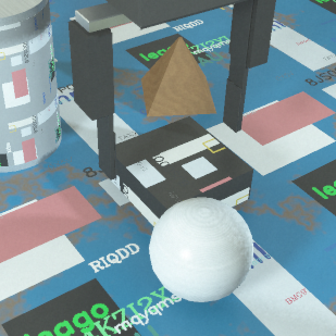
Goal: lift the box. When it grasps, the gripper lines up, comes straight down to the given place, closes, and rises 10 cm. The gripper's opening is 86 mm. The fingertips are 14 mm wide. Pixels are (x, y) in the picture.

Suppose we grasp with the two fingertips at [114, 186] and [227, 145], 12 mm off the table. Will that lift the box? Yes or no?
Yes
